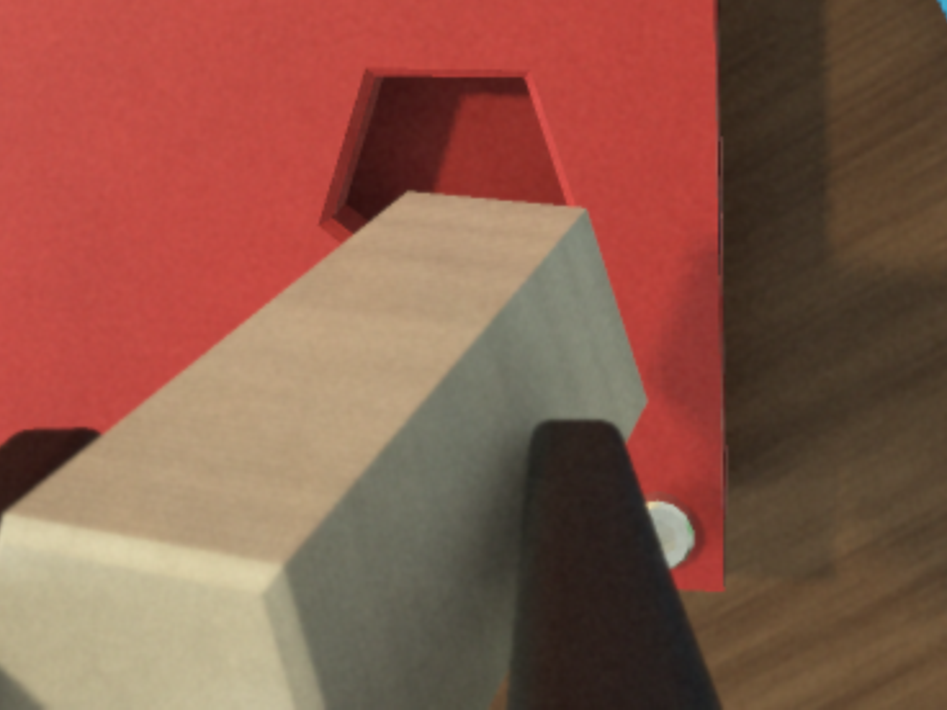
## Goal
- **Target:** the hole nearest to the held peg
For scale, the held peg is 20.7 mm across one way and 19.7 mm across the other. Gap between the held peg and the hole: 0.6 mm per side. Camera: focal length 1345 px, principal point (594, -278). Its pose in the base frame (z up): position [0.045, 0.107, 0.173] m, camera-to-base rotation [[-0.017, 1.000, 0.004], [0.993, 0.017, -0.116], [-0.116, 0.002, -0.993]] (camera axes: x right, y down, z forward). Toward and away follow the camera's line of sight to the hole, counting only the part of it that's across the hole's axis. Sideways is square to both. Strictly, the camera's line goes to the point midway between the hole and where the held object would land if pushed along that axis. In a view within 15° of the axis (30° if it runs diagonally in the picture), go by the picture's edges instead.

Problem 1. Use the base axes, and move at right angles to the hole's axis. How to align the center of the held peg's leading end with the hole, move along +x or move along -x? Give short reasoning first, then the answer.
Move right ≈ -8.6 mm, along [0.45, 0.89, 0.00]
Move farther from the camera ≈ 5.1 mm, along [0.89, -0.45, 0.00]
x: -8.6 × 0.45 + 5.1 × 0.89 = 0.7 mm
Final answer: +x
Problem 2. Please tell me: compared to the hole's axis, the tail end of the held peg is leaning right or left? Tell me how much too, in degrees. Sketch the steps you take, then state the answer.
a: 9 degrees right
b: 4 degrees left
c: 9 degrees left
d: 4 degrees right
Tip at (501, 326)
30 mm back along its center line: (270, 606)
If it were straight, that would be at (379, 621)
The difference has a component of 103.0 px left
At about 21.97 px/mm, that's 103.0 / 21.97 = 4.7 mm
Its tail end leans asin(4.7 / 30) = 9° that way, so its tip points right
Final answer: c
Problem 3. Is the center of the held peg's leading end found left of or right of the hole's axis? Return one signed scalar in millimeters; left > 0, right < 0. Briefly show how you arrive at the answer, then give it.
Tip at (501, 326), hole at (449, 185)
Gap along the axis ≈ 28.1 mm
Pushed straight in, it lands at (560, 183)
Its miss has a component of 97.5 px right
Scale that way ≈ 11.31 px/mm
Offset = 97.5 / 11.31 = 8.6 mm
Final answer: -8.6
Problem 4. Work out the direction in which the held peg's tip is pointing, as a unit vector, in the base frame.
[0.00, 0.18, -0.98]
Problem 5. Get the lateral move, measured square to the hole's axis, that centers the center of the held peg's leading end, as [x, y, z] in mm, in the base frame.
[0.7, -10.0, 0.0]
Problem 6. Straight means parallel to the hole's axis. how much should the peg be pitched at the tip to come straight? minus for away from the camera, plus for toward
-5°
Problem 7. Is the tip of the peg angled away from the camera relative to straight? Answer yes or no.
no
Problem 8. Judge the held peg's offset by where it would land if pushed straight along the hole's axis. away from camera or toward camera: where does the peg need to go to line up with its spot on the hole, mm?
away from camera, 5.1 mm
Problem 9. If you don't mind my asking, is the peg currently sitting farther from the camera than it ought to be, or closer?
closer
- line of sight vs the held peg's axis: 32 degrees
